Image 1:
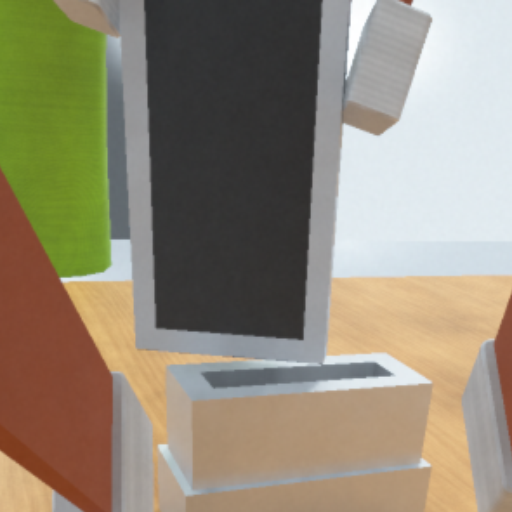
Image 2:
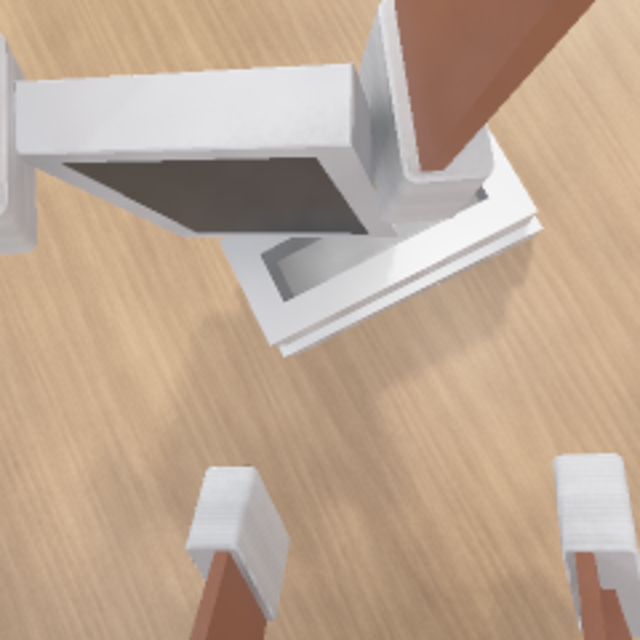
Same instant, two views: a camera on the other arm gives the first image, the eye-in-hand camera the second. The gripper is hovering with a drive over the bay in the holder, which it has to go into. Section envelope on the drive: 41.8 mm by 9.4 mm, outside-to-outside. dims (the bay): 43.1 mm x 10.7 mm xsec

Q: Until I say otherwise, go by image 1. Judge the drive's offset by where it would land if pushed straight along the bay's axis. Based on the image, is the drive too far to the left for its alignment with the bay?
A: Yes
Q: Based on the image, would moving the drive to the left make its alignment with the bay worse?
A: Yes
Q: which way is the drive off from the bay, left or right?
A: left
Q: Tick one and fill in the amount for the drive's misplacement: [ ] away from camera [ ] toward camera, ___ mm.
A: Away from camera, 4.4 mm
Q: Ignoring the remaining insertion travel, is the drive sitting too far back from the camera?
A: Yes.
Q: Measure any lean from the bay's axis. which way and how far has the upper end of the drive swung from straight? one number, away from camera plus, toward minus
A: +2°
